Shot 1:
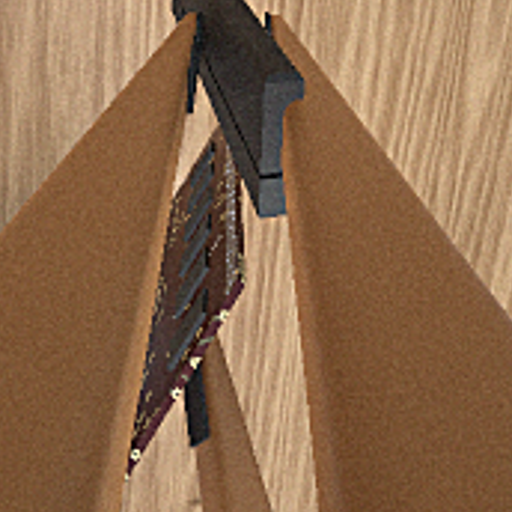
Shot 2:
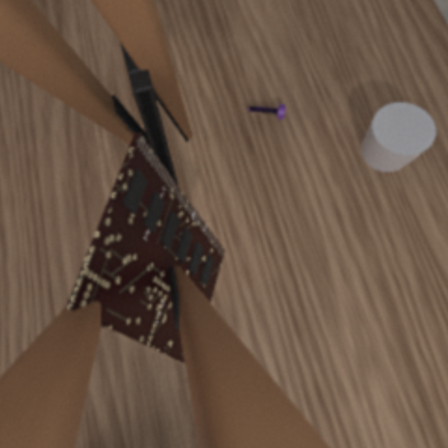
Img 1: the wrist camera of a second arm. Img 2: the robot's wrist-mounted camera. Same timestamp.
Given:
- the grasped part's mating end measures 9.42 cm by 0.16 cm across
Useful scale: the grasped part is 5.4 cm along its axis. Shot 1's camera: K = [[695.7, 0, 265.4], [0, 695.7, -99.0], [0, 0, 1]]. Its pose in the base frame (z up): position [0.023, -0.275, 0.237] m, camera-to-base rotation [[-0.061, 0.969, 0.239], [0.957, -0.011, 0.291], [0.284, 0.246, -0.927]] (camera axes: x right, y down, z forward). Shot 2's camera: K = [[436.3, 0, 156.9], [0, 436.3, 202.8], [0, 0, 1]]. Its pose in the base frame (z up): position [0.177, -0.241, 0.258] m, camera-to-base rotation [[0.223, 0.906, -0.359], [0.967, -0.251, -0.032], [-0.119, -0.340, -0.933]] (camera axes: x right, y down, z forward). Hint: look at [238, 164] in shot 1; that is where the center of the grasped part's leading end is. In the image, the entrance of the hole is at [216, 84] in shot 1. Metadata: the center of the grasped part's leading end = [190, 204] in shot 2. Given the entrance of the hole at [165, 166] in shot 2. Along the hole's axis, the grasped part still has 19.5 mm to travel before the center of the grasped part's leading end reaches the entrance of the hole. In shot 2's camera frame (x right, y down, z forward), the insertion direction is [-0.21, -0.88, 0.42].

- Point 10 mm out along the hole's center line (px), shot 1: [214, 125]
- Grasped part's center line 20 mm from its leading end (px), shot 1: [193, 238]
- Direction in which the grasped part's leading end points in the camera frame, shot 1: [0.52, -0.85, 0.00]
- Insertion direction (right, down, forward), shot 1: [0.04, -0.98, -0.18]
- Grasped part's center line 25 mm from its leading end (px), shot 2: [170, 265]
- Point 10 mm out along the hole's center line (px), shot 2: [171, 188]
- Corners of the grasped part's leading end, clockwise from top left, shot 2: [138, 136], [143, 136], [223, 248], [220, 247]
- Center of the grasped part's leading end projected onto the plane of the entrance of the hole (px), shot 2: [178, 161]
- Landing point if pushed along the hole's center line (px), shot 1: [241, 85]
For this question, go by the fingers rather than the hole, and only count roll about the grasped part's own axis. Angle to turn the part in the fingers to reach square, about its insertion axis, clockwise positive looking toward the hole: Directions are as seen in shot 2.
+27°
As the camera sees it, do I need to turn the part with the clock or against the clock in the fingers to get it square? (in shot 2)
with
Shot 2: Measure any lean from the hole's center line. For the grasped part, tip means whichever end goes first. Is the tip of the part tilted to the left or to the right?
The tip is tilted to the right.
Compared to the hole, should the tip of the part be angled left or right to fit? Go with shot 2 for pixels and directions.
Left.
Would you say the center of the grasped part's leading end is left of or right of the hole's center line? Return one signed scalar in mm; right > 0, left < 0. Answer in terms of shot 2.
+5.5
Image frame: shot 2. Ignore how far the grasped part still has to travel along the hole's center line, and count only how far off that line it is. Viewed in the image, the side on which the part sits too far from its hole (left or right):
Right
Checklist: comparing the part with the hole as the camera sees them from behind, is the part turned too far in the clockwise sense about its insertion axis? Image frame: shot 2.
No
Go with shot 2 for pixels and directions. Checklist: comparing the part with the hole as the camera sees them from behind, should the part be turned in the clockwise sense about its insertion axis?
Yes
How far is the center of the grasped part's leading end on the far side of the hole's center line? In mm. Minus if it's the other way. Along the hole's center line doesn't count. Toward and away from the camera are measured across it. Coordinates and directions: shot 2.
-1.5
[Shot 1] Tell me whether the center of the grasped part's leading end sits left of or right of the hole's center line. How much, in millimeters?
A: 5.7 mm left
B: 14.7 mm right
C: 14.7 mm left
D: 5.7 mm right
D
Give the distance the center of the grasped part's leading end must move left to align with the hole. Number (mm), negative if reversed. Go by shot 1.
+5.7
